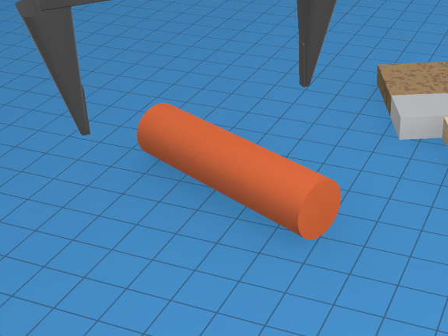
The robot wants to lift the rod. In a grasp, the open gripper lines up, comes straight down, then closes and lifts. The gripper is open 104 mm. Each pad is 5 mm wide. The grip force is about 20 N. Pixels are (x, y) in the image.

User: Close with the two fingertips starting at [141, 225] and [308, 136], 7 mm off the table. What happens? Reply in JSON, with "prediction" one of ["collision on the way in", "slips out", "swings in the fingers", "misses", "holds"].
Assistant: {"prediction": "holds"}
